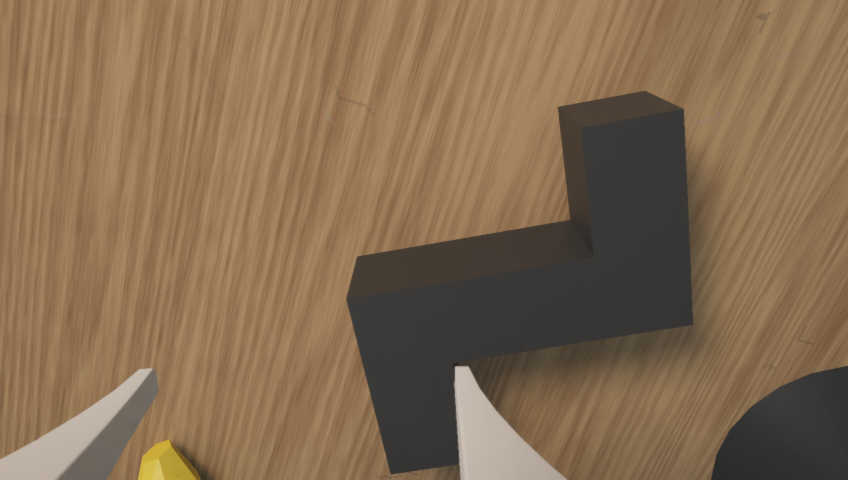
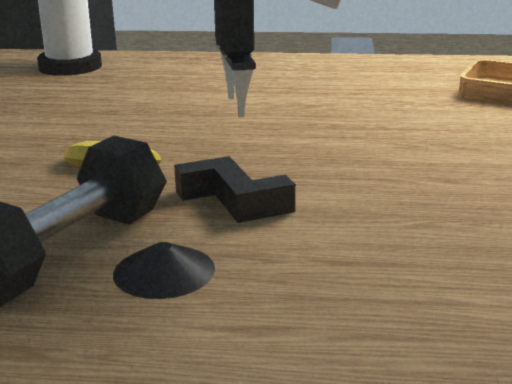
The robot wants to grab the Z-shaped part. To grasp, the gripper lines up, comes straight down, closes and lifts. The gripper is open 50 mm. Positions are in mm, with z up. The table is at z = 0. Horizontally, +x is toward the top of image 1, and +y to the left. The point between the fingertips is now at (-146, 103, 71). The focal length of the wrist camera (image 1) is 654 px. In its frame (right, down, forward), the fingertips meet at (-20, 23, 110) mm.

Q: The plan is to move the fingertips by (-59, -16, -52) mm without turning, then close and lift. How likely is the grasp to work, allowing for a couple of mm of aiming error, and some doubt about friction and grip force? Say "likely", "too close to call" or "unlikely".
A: too close to call
